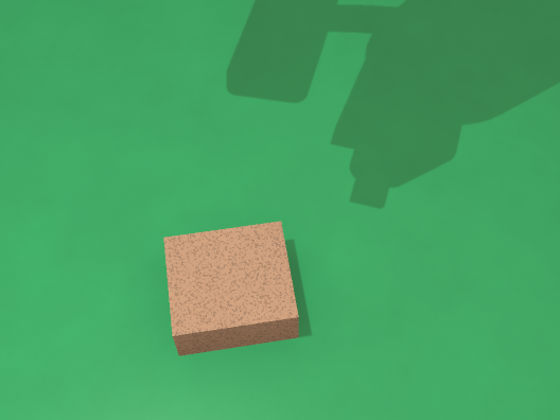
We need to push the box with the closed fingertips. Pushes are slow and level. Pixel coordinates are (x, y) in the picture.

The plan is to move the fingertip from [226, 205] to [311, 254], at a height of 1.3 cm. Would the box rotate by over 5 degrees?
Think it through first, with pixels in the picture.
In the picture, it goes mostly right.
The center of mass is at [230, 287].
The push's line passes above the center of mass.
Pushing right, above the center of mass, turns it clockwise.
Answer: Yes.
